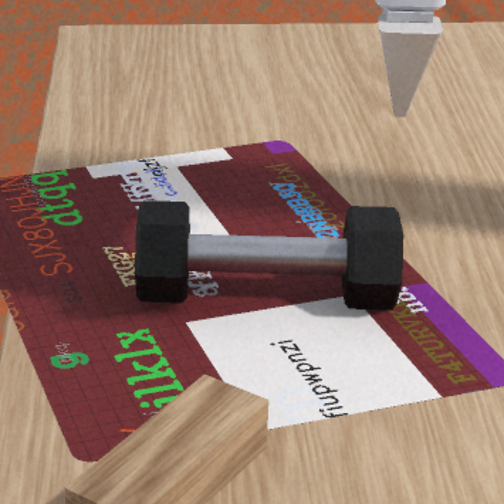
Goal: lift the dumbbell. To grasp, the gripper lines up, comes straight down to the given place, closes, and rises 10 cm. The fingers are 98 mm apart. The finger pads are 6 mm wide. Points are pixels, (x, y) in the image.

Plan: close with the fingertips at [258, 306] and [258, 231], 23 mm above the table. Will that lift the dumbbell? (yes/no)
yes
